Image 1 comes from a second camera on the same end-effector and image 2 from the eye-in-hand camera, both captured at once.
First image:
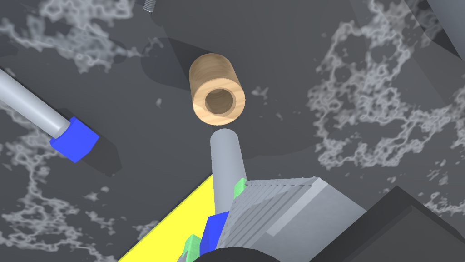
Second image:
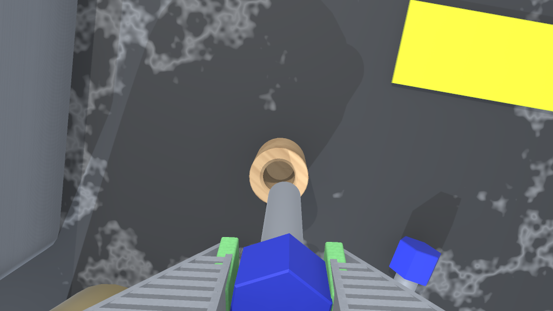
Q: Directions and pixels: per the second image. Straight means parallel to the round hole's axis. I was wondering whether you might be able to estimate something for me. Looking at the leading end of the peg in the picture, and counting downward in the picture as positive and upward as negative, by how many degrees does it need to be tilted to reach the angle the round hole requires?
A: +5°
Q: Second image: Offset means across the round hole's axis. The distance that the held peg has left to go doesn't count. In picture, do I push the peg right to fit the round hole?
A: No
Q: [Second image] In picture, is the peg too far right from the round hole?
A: Yes
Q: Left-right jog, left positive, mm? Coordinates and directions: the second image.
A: 3.4 mm
